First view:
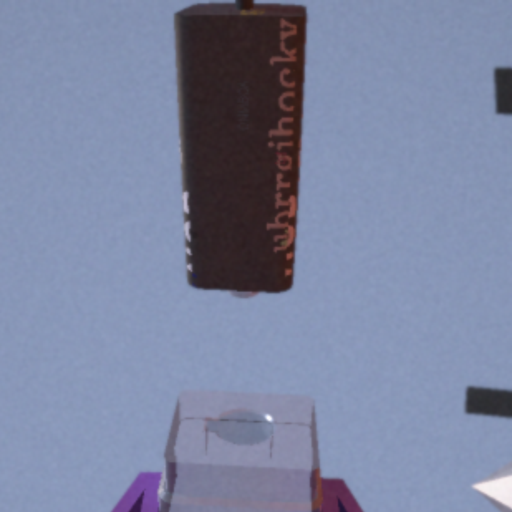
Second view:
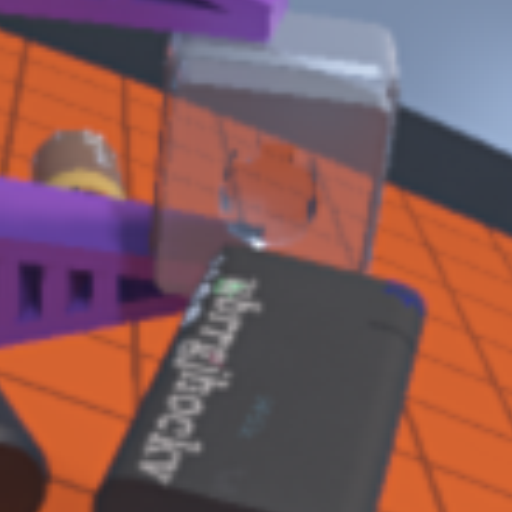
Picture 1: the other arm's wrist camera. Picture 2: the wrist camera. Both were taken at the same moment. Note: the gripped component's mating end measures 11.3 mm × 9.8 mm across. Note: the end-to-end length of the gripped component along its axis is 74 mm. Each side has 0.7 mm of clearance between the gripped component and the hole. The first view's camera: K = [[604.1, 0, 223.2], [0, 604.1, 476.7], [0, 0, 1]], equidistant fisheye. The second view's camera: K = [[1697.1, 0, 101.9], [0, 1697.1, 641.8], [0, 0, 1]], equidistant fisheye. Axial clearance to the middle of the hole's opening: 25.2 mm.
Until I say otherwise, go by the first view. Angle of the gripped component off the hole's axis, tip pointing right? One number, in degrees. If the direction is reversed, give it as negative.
1

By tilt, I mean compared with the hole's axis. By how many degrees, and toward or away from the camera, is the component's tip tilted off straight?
10 degrees, away from the camera.

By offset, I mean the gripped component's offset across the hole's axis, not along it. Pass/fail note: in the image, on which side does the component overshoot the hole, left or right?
Left

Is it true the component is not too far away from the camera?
No

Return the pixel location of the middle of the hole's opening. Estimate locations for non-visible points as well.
(244, 425)

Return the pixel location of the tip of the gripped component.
(243, 289)

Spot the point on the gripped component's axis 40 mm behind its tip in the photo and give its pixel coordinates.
(244, 61)

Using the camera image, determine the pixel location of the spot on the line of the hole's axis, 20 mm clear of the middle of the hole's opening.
(247, 329)

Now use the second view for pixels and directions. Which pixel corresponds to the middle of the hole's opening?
(269, 201)

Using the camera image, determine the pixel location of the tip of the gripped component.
(319, 307)

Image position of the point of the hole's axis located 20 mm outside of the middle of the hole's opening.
(265, 285)

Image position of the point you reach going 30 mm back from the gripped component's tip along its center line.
(261, 463)

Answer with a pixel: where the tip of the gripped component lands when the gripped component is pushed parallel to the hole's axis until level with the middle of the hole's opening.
(318, 199)

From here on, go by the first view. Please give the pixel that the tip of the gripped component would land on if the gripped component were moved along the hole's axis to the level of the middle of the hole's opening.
(239, 409)

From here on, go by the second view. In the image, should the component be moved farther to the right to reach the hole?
No

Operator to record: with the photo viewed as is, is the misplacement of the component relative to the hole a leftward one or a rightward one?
Rightward
